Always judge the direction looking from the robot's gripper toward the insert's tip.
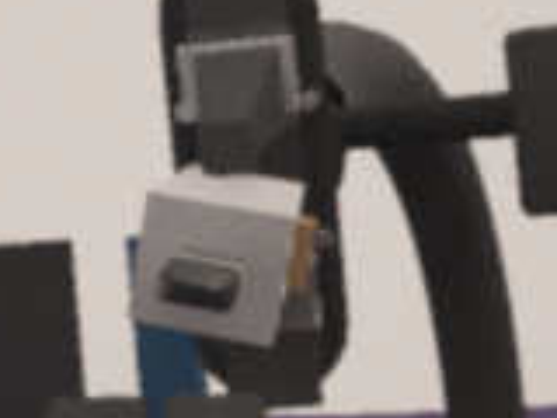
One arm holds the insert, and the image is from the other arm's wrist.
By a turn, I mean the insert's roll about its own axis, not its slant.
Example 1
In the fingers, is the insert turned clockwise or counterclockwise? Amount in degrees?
15° counterclockwise
